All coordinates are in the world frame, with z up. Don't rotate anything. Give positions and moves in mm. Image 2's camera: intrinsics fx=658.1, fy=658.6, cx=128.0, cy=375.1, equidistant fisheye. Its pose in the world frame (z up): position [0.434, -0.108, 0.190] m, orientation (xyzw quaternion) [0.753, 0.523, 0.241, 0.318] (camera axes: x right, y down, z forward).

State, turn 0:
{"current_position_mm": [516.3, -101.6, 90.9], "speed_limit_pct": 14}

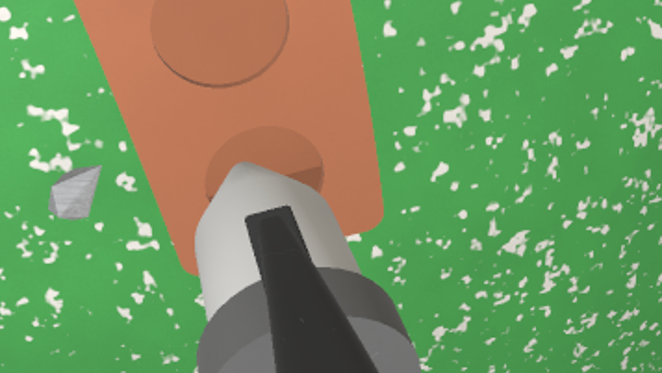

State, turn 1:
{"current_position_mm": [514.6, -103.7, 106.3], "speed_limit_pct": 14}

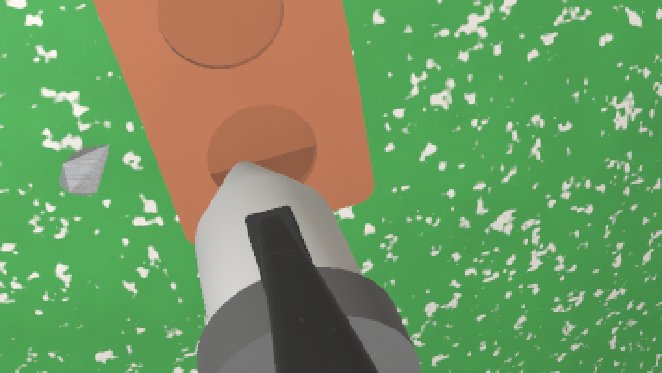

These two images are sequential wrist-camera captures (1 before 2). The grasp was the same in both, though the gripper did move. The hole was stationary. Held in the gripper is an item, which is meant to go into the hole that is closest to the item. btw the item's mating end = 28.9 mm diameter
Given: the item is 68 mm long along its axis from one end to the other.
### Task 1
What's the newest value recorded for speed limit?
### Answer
14%
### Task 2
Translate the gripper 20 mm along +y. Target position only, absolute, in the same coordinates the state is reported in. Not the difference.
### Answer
[514.6, -83.7, 106.3]
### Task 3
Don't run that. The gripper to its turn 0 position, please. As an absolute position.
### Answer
[516.3, -101.6, 90.9]
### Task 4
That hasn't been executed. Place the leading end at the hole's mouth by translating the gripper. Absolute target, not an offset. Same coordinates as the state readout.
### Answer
[525.6, -96.6, 80.9]
